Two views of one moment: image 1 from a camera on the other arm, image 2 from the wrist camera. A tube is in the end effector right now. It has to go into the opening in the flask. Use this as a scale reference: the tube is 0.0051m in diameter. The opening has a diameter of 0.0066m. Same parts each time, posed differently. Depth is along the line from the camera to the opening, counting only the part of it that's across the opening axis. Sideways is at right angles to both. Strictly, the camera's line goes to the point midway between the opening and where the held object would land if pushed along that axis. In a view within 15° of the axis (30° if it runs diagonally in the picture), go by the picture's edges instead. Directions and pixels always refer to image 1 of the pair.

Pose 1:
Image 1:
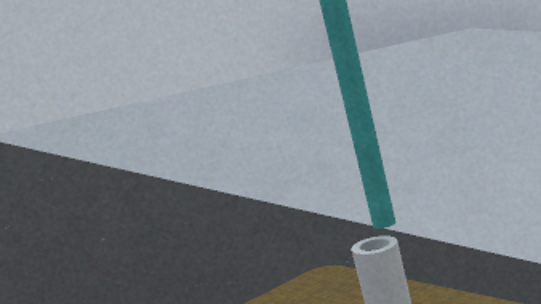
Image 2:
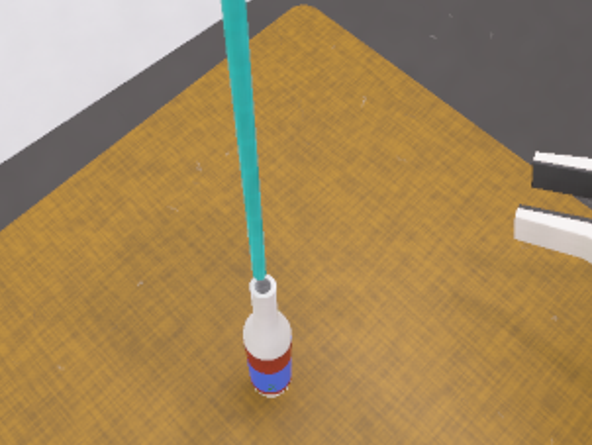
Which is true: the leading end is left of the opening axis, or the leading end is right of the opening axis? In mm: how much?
3.1 mm right
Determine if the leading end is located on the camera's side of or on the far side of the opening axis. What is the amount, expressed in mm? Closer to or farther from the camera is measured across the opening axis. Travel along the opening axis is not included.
0.9 mm to the far side
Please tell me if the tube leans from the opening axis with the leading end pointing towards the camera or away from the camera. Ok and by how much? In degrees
0 deg

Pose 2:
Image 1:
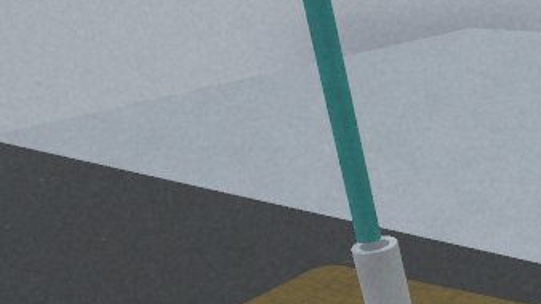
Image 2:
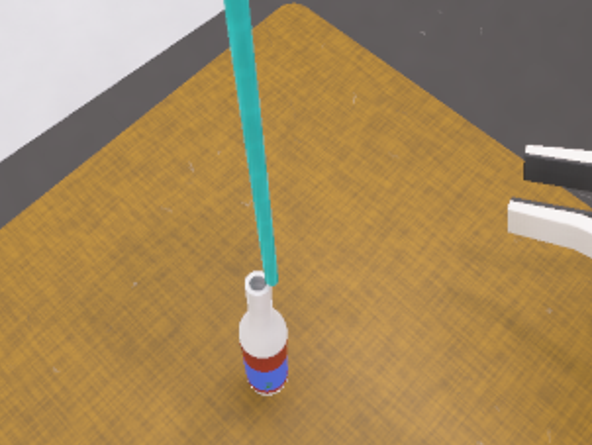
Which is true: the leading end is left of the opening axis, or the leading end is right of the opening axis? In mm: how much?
0.8 mm left
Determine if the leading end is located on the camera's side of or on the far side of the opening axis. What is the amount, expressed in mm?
5.4 mm to the camera's side
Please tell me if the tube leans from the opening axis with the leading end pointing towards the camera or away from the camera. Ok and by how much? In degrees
1 deg towards

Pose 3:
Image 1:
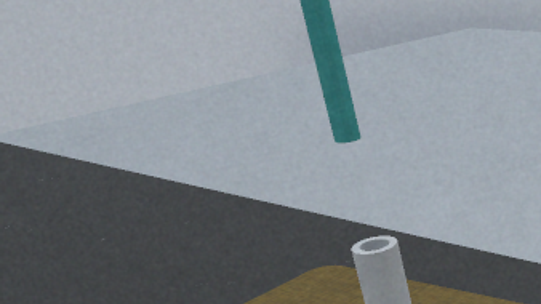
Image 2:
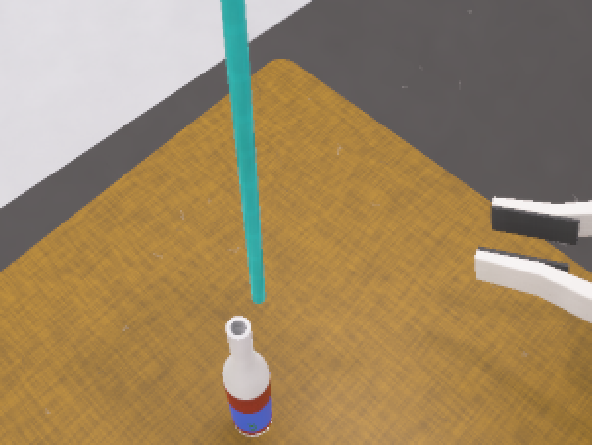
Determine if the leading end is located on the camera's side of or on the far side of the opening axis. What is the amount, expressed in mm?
9.2 mm to the camera's side
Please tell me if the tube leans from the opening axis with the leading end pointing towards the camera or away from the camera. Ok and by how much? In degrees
0 deg
